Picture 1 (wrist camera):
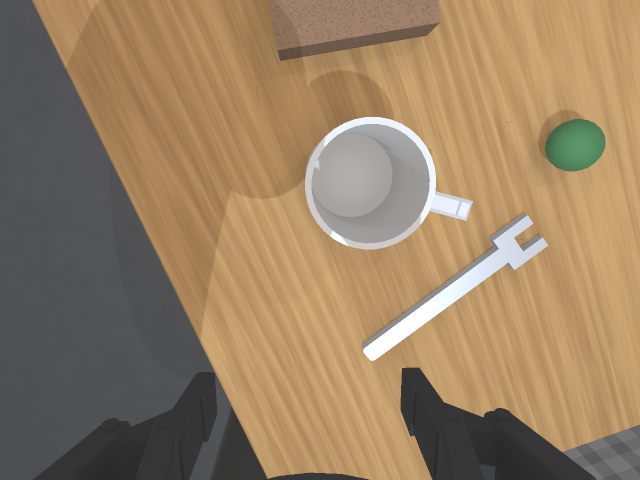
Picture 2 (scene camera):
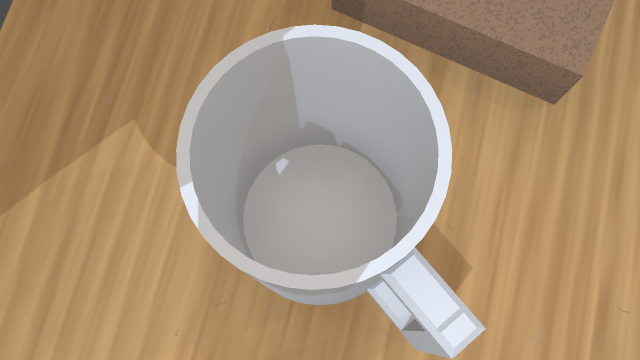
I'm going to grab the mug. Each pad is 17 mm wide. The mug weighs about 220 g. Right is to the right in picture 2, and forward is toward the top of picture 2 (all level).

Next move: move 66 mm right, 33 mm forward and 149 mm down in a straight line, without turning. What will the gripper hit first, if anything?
The mug
